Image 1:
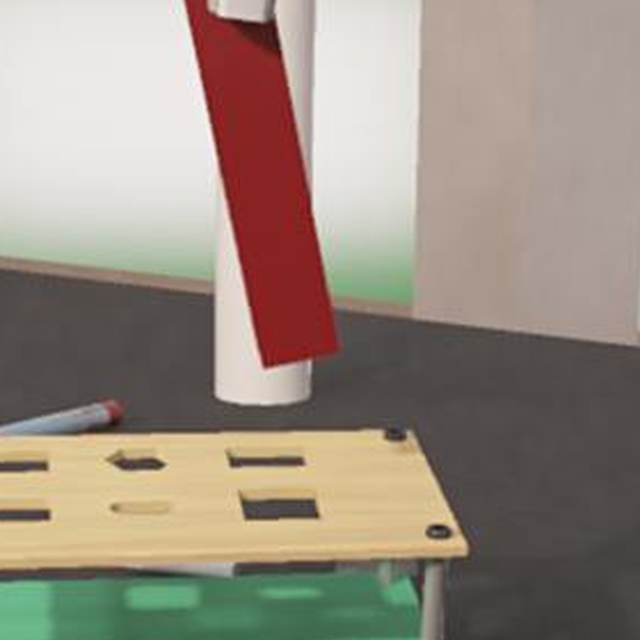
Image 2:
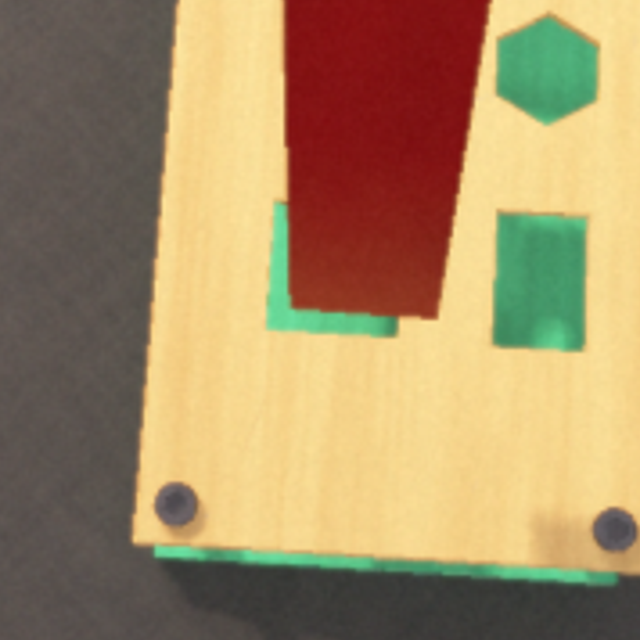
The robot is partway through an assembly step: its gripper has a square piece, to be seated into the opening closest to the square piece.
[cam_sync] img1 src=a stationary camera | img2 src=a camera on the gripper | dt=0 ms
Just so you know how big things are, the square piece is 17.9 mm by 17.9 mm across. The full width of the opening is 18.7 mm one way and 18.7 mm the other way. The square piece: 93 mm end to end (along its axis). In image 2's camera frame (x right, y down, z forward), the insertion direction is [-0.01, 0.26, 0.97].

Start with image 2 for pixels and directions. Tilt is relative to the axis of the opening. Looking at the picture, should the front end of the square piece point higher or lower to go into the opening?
higher
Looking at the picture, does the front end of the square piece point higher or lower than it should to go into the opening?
lower
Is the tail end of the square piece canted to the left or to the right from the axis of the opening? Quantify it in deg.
Right, 1°
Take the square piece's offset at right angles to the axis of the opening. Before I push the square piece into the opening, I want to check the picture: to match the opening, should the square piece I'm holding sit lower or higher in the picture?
higher
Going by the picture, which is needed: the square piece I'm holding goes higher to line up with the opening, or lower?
higher
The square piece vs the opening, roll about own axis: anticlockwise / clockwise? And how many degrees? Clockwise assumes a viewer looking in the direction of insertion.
Clockwise, 1°
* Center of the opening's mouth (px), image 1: (280, 504)
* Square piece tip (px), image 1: (297, 349)
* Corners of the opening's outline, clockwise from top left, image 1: (236, 489), (315, 487), (325, 519), (244, 521)
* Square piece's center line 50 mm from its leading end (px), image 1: (254, 135)
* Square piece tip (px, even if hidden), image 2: (368, 247)
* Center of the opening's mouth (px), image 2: (335, 268)
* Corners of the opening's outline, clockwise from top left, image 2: (273, 199), (404, 207), (398, 338), (264, 330)
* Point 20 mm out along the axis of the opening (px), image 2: (334, 242)
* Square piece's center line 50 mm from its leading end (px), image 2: (382, 49)
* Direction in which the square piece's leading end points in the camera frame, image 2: [-0.02, 0.46, 0.89]
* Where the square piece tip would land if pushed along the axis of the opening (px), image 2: (364, 295)
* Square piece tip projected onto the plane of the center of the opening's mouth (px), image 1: (293, 496)
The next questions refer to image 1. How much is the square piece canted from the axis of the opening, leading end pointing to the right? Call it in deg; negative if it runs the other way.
+12
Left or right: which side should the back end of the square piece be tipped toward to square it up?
Right
